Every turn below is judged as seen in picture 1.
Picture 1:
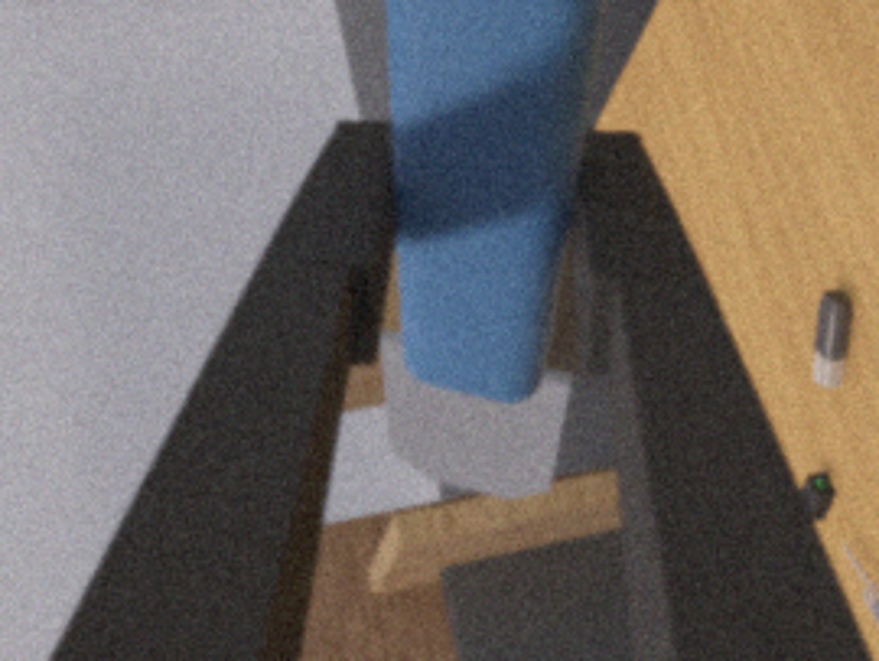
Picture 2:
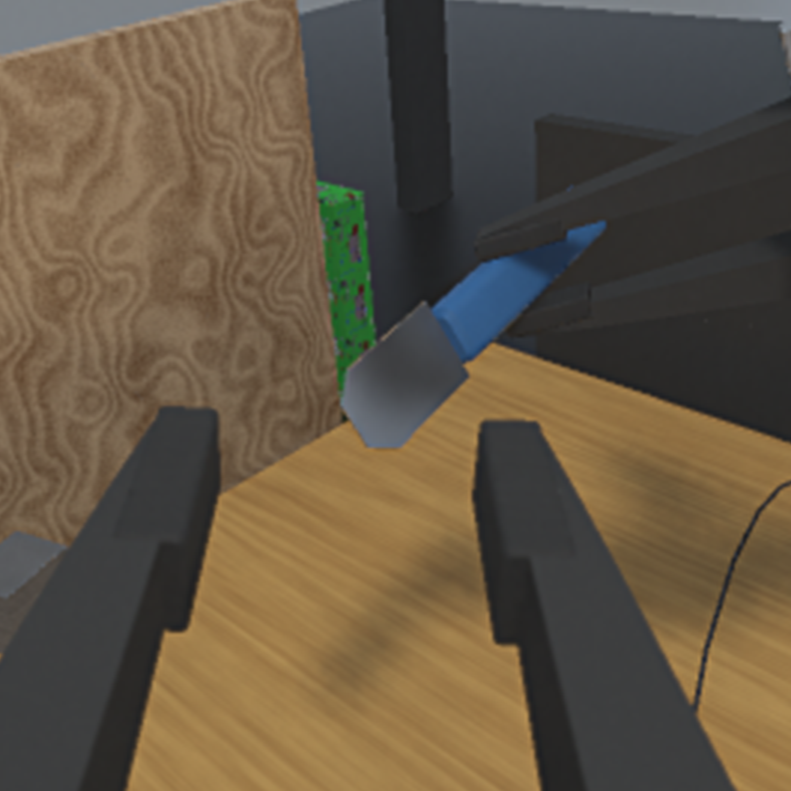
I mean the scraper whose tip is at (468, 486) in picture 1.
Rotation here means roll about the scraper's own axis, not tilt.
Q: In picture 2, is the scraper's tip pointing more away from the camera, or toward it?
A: toward
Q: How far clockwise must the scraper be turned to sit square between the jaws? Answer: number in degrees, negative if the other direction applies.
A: -12
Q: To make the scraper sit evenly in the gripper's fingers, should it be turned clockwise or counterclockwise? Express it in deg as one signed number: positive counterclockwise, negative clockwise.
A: 12
